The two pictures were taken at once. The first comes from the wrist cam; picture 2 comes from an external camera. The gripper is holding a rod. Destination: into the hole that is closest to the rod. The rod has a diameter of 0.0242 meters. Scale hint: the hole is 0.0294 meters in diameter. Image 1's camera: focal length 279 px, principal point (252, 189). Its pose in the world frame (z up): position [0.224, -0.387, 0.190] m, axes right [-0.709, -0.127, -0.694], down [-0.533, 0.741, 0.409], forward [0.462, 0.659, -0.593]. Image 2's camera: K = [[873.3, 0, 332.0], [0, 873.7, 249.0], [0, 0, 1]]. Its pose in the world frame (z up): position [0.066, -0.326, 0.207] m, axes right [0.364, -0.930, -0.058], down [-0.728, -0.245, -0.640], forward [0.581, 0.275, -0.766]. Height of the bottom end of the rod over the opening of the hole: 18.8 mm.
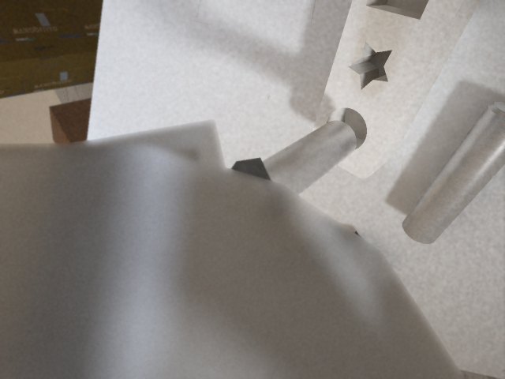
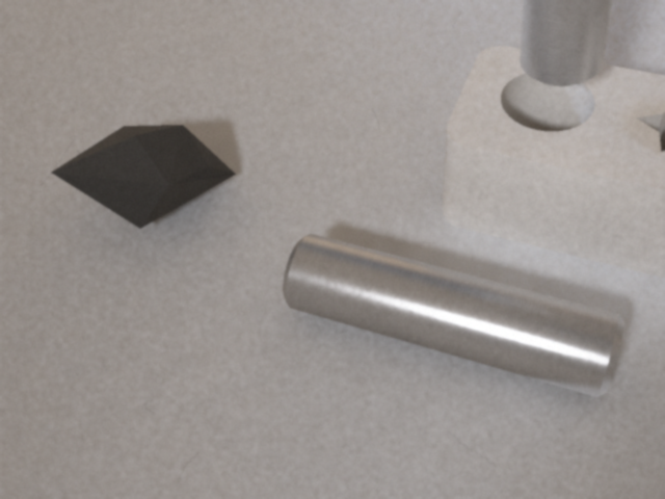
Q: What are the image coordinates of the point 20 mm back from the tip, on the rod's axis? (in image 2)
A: (566, 7)
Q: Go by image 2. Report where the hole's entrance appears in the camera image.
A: (547, 100)
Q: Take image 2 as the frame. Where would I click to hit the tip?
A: (560, 64)
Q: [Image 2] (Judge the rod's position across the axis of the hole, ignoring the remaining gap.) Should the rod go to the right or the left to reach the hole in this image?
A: The left
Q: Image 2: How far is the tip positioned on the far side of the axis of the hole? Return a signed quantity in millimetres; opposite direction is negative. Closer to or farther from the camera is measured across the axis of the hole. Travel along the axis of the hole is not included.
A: -5.8
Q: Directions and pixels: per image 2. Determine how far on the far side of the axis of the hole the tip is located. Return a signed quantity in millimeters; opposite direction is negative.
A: -5.8
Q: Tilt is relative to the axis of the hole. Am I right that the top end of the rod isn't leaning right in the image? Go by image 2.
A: Yes
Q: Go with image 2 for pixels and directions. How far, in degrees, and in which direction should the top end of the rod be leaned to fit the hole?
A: 3° to the right
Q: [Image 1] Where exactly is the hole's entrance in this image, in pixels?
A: (345, 130)
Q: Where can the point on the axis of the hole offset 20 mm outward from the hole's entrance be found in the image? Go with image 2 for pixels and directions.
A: (556, 48)
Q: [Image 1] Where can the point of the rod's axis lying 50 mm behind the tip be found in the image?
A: (288, 173)
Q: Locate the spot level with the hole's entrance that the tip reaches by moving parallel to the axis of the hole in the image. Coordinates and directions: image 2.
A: (552, 113)
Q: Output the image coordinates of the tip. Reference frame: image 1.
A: (339, 138)
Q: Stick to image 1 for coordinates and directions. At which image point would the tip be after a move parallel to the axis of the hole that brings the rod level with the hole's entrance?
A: (354, 130)
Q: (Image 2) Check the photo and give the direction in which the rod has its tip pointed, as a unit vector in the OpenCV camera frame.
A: [0.11, 0.65, 0.75]
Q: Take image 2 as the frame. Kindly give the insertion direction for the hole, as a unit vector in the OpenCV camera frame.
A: [0.06, 0.64, 0.77]
